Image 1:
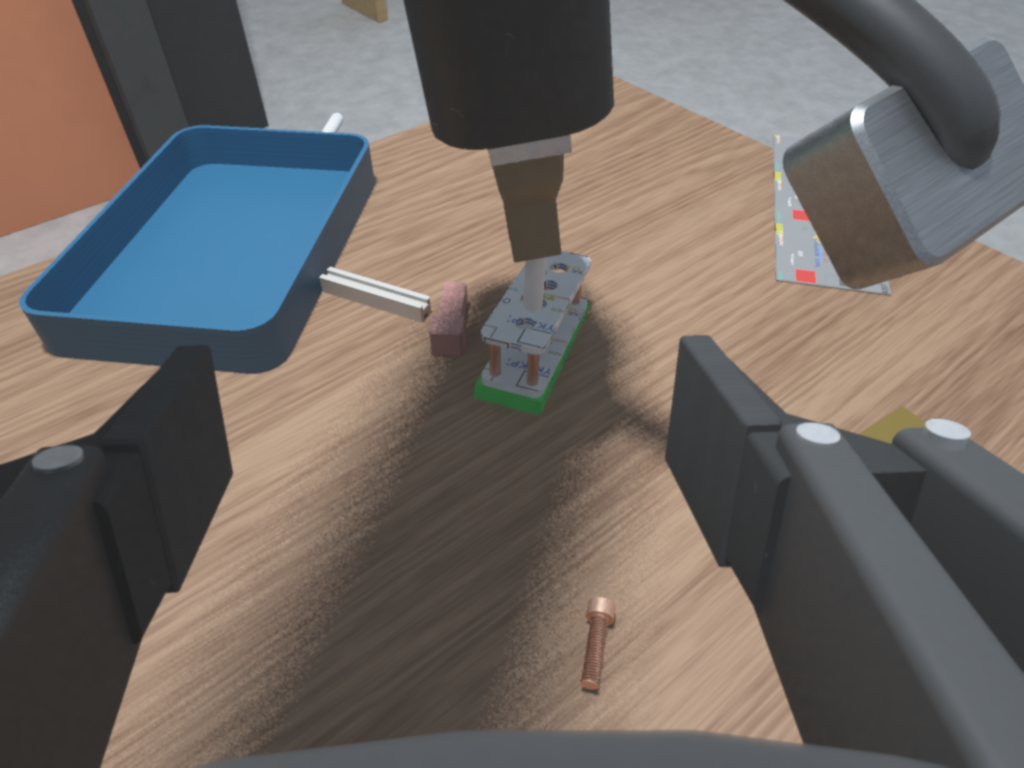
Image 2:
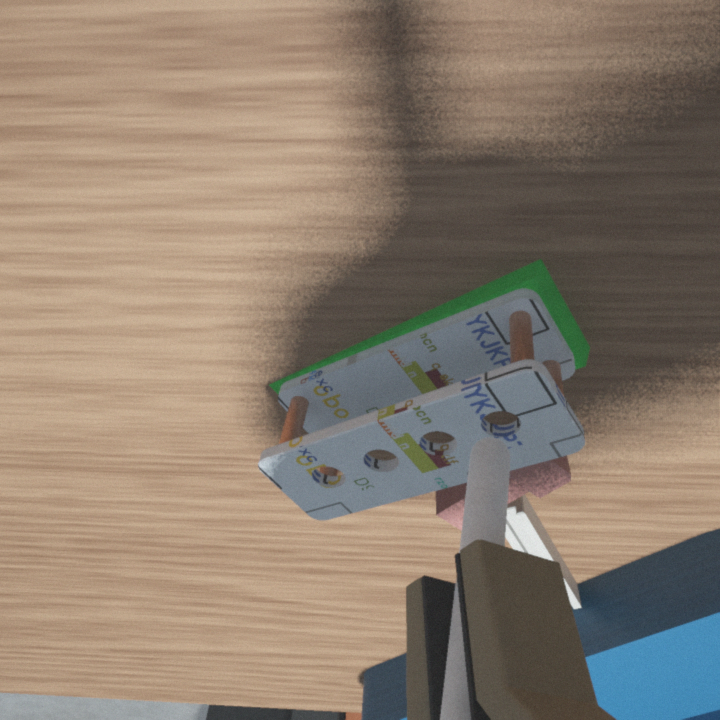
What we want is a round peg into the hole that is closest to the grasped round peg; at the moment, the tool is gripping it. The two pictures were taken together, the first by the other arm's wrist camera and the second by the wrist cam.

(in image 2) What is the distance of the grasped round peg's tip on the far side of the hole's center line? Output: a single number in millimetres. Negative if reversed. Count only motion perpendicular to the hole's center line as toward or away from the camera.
-1.7
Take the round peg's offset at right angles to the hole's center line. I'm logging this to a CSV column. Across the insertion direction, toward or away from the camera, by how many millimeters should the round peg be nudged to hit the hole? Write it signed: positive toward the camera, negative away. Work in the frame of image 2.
-1.7
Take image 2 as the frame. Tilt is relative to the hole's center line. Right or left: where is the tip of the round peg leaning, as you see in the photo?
right
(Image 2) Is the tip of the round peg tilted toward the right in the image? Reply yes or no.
yes
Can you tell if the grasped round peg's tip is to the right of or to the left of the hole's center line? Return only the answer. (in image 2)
left
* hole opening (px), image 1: (525, 323)
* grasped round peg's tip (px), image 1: (532, 310)
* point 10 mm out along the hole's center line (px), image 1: (526, 303)
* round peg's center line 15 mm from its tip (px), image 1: (534, 278)
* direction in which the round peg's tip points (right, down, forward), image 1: [-0.05, 0.80, 0.60]
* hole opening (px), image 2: (500, 424)
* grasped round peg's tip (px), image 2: (491, 441)
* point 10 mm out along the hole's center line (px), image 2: (501, 460)
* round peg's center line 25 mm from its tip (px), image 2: (482, 548)
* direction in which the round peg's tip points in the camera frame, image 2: [0.20, -0.71, 0.67]
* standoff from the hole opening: 6.4 mm
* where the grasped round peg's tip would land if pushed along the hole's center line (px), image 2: (491, 419)
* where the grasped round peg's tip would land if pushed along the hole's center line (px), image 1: (531, 323)
